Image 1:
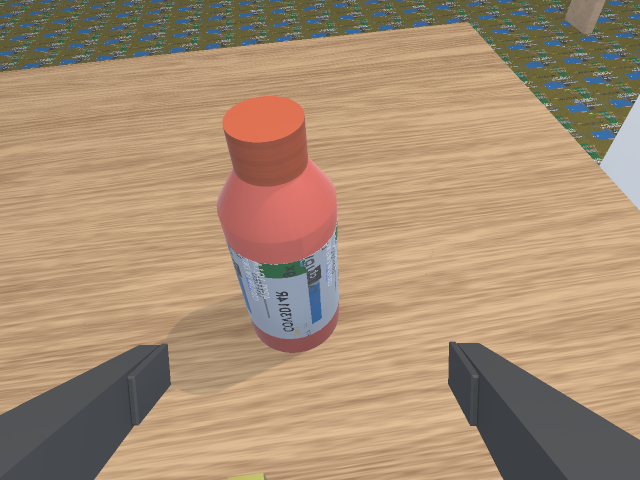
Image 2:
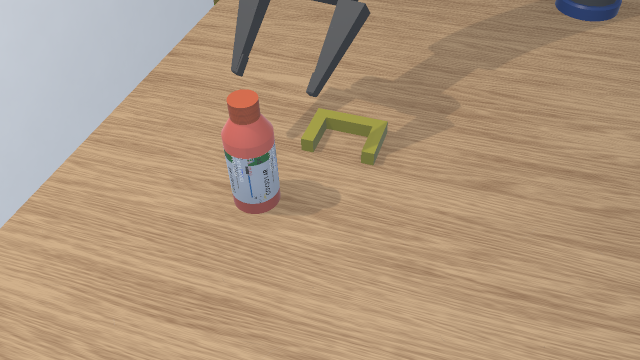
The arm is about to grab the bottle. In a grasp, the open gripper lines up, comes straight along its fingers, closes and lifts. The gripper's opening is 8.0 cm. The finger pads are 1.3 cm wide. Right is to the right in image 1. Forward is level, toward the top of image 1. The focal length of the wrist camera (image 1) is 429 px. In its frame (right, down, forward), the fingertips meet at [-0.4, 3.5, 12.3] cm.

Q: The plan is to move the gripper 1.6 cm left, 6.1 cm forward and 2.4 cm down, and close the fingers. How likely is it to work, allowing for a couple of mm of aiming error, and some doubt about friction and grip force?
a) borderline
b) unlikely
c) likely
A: a

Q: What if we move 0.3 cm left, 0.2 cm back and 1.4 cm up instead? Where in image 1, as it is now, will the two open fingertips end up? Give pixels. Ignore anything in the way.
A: [140, 349] and [448, 347]

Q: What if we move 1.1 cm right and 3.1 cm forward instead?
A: [223, 277] and [464, 274]

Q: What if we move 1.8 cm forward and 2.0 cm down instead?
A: [198, 341] and [427, 340]
